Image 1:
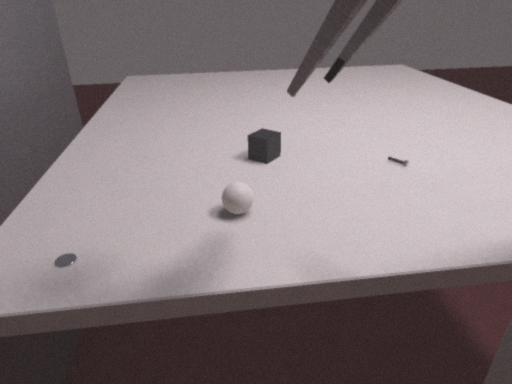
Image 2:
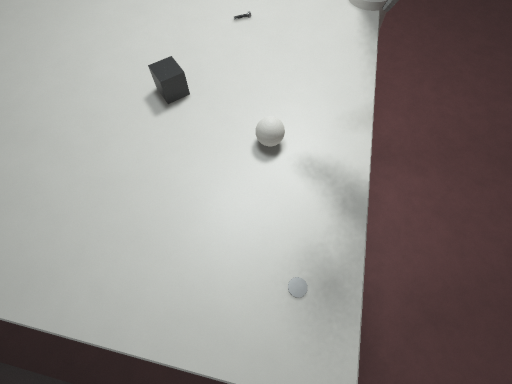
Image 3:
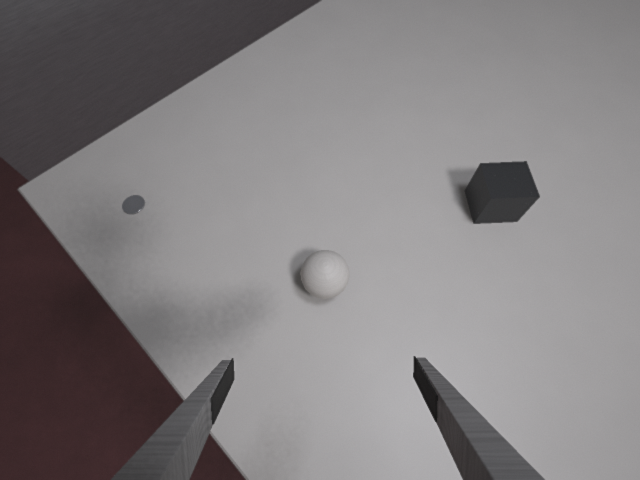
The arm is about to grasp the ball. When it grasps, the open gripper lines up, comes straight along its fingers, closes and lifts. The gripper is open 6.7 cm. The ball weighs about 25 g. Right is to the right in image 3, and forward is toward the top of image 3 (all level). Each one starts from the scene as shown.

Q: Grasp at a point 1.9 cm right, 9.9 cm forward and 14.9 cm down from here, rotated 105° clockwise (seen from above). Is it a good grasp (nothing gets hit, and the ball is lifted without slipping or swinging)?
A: No.

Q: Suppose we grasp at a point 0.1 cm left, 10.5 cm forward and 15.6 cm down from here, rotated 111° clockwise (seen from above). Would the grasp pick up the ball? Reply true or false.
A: true

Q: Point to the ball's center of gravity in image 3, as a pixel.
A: [325, 274]
